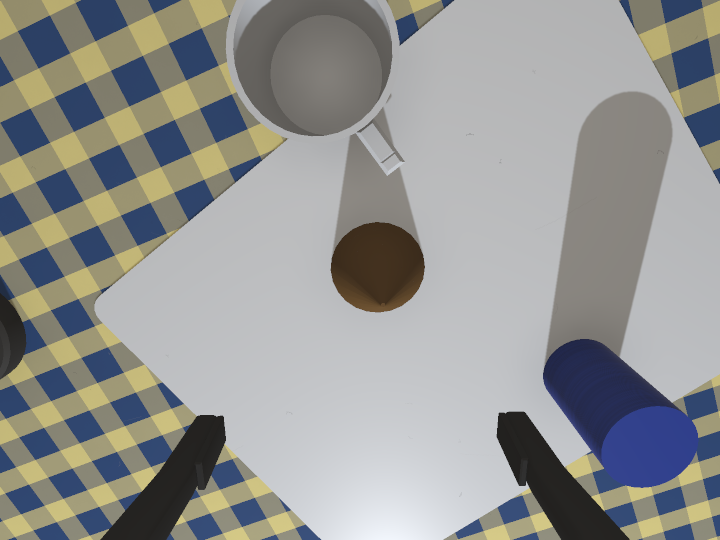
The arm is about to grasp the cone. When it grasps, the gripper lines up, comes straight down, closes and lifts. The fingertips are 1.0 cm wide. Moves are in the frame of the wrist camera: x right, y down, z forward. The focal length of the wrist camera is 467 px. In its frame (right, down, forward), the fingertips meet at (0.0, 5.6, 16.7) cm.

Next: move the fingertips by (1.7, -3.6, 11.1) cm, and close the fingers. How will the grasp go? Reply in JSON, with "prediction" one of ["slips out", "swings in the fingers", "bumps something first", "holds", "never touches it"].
{"prediction": "never touches it"}

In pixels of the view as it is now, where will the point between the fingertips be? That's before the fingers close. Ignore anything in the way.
(389, 302)

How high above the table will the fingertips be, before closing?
8.1 cm
